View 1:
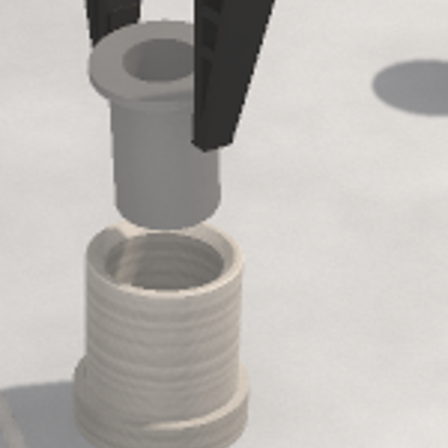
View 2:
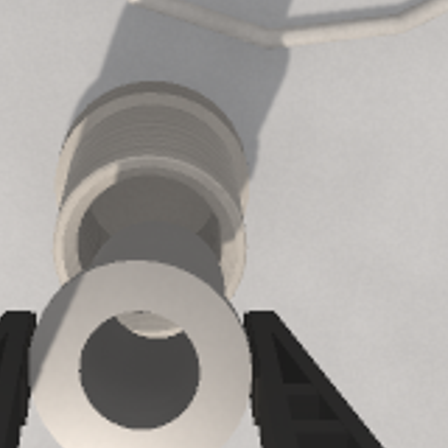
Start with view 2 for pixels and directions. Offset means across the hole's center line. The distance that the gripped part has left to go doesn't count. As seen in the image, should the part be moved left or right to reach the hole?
Left
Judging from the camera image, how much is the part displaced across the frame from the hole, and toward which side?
1.1 mm toward the right
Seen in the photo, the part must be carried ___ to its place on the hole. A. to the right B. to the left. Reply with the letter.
B
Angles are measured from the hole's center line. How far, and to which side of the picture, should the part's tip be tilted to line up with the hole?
3° to the left
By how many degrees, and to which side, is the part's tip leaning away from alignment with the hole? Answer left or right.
3 degrees, right
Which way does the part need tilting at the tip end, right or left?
Left
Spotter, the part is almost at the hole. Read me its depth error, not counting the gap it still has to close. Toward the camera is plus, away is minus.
-1.2 mm
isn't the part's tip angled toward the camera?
no
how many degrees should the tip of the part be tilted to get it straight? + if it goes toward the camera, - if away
+6°
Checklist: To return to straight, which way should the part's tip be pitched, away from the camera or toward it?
The tip should be pitched 6° toward the camera.
